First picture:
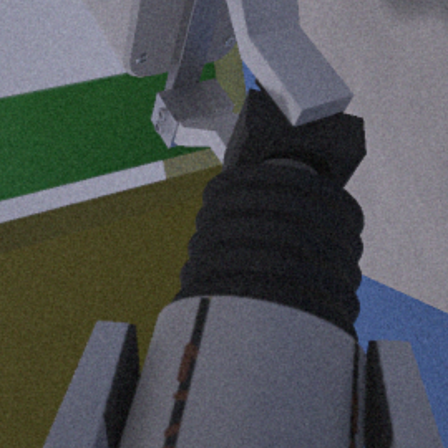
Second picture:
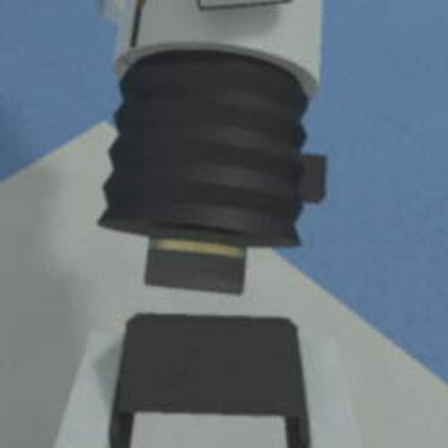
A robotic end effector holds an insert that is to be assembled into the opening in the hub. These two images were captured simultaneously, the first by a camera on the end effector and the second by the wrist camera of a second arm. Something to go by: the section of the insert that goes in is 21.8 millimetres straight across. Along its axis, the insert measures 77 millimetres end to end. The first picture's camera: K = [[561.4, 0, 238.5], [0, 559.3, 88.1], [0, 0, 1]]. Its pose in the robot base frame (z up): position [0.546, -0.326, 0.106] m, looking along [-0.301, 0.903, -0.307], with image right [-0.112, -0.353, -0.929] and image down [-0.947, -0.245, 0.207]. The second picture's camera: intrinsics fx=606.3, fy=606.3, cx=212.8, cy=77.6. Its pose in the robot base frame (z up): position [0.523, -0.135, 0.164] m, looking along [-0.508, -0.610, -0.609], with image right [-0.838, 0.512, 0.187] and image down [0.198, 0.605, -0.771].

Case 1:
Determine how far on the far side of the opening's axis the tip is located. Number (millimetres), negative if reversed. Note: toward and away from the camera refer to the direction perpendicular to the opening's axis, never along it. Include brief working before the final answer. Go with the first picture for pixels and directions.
The first picture: tip at [287, 180], opening at [294, 176]
The second picture: tip at [193, 290], opening at [210, 319]
Let g be the gap along the axis, d the offset away from the first picture's camera, and s the offset to the right in the first picture
s ≈ -2.1 mm
In the first picture it looks 1.4 mm out along the axis: 0.78 g + 0.62 d = 1.4
In the second picture it looks -3.8 mm across the axis (right is positive): 0.96 d - 0.29 s = -3.8
Solving: g = 5.4 mm, d = -4.6 mm
Answer: -4.6
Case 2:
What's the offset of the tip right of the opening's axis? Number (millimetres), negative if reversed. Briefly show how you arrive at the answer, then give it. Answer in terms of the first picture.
Tip at [287, 180], opening at [294, 176]
Gap along the axis ≈ 5.5 mm
Pushed straight in, it lands at [287, 166]
Its miss has a component of 7.0 px left
Scale that way ≈ 3.32 px/mm
Offset = 7.0 / 3.32 = 2.1 mm
Answer: -2.1
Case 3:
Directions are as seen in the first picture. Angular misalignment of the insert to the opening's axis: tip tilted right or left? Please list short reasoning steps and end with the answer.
Tip at [287, 180]
50 mm back along its center line: [257, 355]
If it were straight, that would be at [278, 354]
The difference has a component of 21.1 px left
At about 4.36 px/mm, that's 21.1 / 4.36 = 4.8 mm
Its rear end leans asin(4.8 / 50) = 6° that way, so its tip points right
Answer: right
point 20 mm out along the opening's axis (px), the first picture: [292, 232]
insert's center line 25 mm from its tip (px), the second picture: [205, 175]
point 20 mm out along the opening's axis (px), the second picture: [212, 225]
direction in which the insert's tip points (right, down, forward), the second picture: [-0.10, 0.94, -0.34]
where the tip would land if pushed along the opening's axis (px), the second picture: [192, 318]
